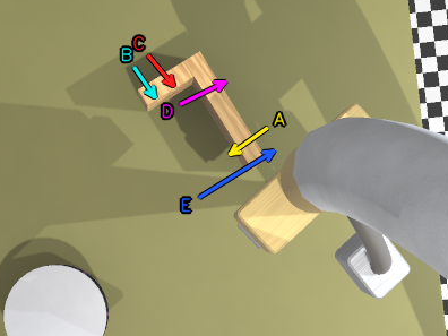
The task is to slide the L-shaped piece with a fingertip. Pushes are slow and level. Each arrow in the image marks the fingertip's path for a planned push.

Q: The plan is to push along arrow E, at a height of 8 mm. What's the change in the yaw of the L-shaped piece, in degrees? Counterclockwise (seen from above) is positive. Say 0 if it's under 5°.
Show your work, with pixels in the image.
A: The push goes from (199, 196) to (273, 151).
In the image, it goes mostly right.
The center of mass is at (206, 105).
The push's line passes below the center of mass.
Pushing right, below the center of mass, turns it counterclockwise.
Answer: 26
